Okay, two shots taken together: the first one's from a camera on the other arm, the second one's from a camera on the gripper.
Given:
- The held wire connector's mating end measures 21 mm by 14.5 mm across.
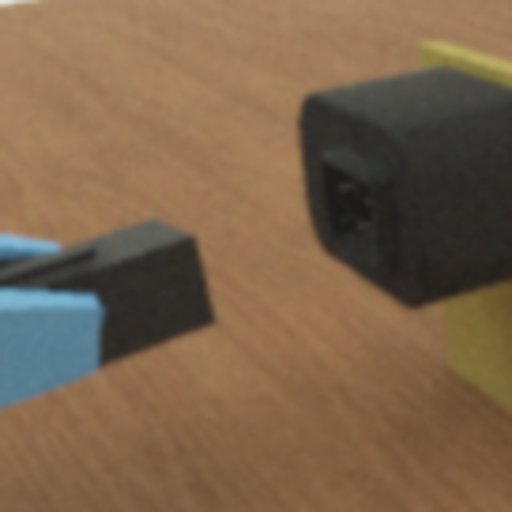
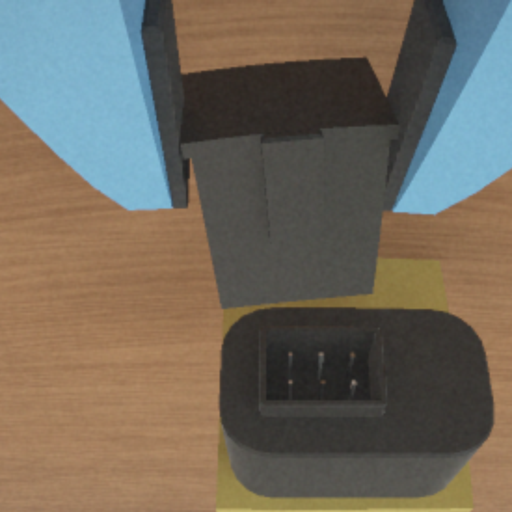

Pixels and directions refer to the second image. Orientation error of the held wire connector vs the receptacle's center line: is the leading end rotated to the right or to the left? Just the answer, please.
Right
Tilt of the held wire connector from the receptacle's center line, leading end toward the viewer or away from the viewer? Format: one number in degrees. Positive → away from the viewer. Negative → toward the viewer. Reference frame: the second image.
-4
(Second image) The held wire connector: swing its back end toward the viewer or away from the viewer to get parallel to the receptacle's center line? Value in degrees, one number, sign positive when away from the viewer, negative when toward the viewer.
-4
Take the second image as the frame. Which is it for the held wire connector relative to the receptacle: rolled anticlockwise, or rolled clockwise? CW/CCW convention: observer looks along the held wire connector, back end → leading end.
Anticlockwise
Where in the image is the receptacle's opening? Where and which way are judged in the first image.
(348, 213)
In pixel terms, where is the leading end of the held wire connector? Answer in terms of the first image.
(185, 268)
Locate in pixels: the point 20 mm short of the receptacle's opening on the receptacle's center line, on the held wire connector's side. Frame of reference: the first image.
(237, 241)
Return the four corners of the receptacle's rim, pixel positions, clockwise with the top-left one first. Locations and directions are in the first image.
(321, 160), (368, 185), (377, 268), (330, 238)
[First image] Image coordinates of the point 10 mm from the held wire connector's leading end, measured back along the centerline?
(123, 290)
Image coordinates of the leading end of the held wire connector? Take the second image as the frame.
(291, 263)
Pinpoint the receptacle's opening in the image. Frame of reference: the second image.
(322, 364)
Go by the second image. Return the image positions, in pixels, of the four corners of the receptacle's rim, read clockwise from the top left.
(265, 330), (375, 331), (381, 400), (265, 400)
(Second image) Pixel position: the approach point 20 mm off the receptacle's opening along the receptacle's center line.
(330, 305)
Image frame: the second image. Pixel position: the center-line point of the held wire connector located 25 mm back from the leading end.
(283, 121)
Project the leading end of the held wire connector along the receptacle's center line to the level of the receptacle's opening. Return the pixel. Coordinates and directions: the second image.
(289, 363)
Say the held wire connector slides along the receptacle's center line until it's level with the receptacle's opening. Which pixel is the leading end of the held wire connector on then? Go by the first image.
(363, 222)
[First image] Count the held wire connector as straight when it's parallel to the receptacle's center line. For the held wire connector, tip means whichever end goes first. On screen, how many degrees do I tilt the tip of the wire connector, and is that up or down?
5°, down
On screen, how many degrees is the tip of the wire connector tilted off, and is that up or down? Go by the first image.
5°, up
